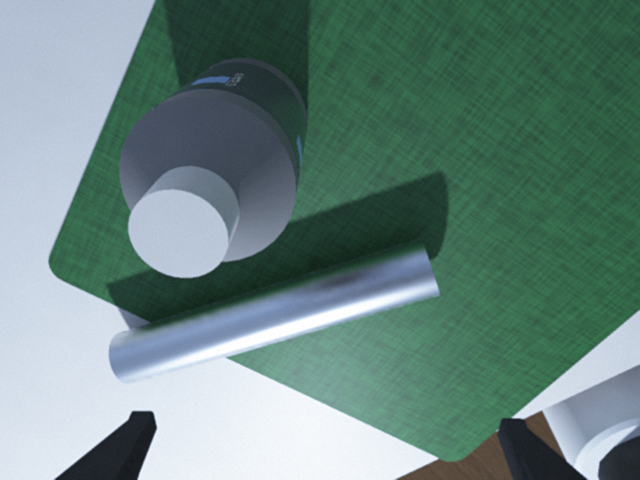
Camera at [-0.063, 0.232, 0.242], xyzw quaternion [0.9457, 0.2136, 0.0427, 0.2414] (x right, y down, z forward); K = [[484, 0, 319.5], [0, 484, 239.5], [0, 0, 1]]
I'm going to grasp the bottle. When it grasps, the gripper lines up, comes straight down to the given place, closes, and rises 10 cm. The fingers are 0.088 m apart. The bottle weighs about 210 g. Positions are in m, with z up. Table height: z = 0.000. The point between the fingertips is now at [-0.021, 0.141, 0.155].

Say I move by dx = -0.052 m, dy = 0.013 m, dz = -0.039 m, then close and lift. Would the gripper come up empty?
No

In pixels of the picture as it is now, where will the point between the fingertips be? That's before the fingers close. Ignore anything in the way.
[187, 233]

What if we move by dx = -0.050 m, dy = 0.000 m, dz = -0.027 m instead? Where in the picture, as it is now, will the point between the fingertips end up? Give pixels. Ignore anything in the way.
[170, 292]

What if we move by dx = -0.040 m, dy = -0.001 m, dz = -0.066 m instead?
[227, 242]

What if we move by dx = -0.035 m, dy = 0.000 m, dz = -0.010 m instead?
[206, 350]

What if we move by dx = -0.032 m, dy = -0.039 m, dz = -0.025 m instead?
[188, 404]

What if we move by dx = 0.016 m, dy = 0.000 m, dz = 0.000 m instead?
[380, 441]

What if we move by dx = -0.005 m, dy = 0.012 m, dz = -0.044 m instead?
[328, 286]

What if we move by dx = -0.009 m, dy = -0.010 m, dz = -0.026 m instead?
[286, 365]
